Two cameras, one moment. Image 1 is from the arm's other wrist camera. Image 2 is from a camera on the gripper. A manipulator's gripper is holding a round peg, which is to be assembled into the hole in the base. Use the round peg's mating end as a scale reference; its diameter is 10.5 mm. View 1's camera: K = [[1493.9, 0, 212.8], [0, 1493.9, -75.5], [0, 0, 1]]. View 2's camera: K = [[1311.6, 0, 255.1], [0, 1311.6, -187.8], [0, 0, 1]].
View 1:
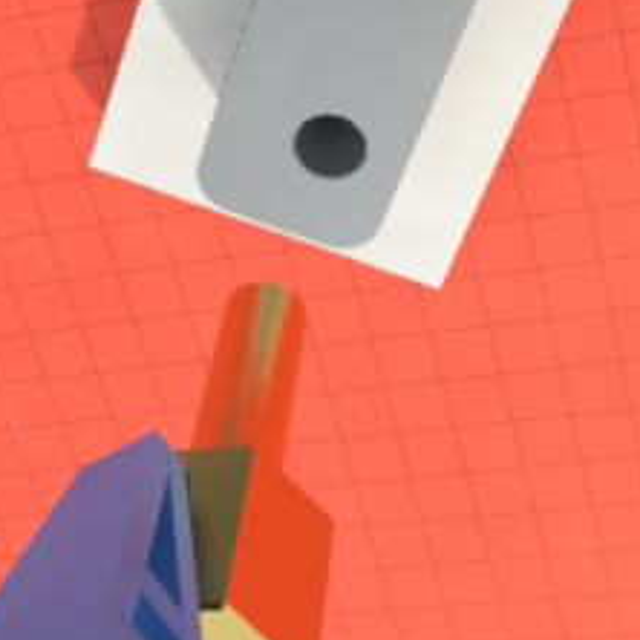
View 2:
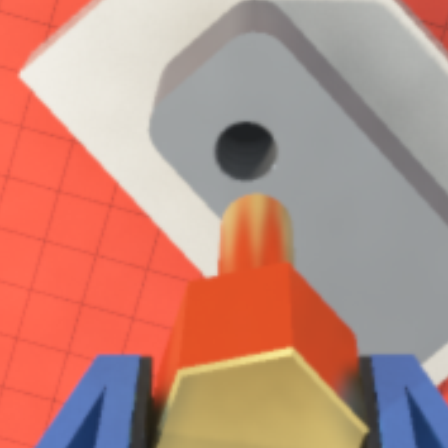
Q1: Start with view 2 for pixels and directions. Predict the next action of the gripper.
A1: Shift the round peg 1.9 mm to the left and 3.8 mm further from the camera. Then slide it straight in.

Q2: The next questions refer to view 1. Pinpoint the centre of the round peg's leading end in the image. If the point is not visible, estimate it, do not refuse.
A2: x=265, y=316

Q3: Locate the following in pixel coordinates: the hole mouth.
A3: x=329, y=147

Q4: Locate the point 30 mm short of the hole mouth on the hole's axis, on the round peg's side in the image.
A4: x=308, y=265

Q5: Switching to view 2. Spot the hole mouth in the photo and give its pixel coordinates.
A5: x=246, y=152

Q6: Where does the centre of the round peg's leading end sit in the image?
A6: x=256, y=228

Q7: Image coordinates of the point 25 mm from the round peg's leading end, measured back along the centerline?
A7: x=256, y=311

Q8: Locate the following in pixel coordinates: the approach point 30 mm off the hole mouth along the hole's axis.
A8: x=244, y=222

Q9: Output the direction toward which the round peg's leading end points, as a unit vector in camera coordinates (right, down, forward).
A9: [0.00, -0.10, 0.99]

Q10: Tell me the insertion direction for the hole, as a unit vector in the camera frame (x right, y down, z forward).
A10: [0.00, -0.10, 0.99]

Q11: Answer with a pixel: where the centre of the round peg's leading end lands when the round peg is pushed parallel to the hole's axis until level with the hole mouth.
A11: x=257, y=131

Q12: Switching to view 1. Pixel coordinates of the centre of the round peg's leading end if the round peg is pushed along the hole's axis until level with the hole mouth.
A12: x=301, y=146
